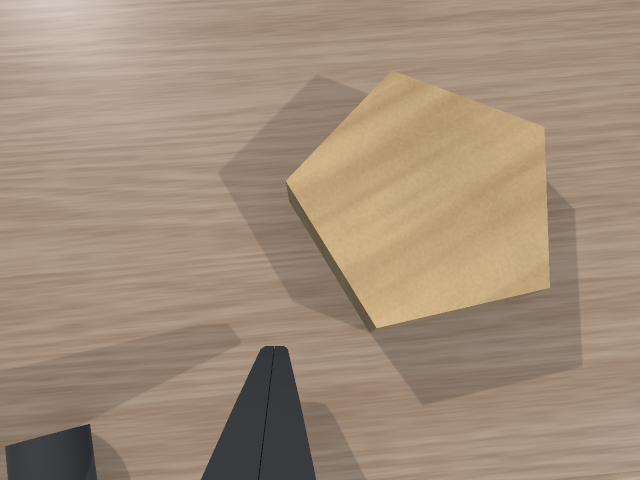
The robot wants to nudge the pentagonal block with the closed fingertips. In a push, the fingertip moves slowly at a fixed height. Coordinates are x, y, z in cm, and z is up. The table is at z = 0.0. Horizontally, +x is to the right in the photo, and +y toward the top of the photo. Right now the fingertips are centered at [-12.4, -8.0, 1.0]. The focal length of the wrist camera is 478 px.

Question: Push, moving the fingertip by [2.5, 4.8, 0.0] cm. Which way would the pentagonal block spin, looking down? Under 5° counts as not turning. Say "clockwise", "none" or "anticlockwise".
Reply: clockwise

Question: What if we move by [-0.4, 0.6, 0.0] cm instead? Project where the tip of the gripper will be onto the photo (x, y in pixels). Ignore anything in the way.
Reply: [259, 326]
